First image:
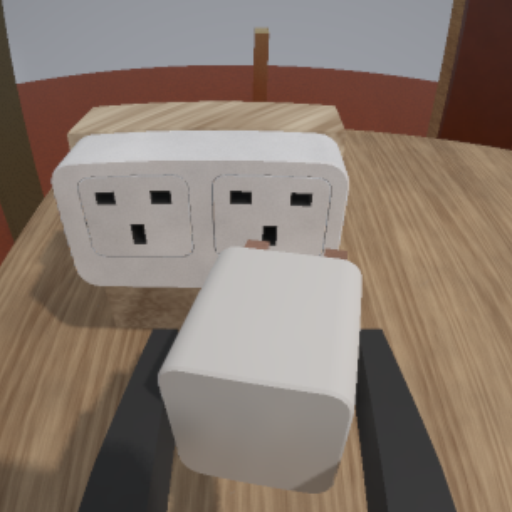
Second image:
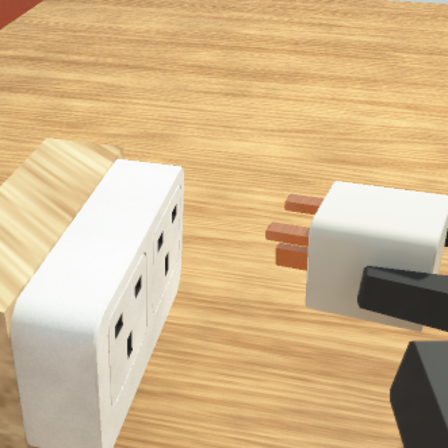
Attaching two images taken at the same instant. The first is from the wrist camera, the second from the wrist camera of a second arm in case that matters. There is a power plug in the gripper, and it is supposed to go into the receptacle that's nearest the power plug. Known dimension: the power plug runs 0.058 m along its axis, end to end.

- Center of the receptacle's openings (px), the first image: (270, 219)
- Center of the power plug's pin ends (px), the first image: (295, 277)
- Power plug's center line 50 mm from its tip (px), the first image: (260, 412)
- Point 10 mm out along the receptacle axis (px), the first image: (270, 235)
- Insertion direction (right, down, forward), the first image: [0.00, -0.71, 0.70]
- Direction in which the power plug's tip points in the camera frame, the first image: [0.20, -0.63, 0.75]
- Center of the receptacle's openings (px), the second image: (167, 248)
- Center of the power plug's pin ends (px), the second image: (277, 237)
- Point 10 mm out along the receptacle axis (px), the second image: (192, 251)
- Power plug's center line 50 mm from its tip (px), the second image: (414, 260)
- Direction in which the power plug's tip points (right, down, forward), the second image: [-0.89, -0.21, 0.41]
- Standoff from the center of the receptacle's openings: 41.4 mm
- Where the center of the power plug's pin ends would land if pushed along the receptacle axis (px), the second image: (171, 222)
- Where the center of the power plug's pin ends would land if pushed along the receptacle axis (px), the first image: (289, 203)
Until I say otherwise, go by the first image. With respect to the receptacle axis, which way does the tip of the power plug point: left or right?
Right
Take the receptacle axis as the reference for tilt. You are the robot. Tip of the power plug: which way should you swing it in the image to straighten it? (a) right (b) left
b
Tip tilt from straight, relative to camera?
6° away from the camera.
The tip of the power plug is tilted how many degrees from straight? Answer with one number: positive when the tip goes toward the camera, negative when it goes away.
-6°
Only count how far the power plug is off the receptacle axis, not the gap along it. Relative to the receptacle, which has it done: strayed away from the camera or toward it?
toward
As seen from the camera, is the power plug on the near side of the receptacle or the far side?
near
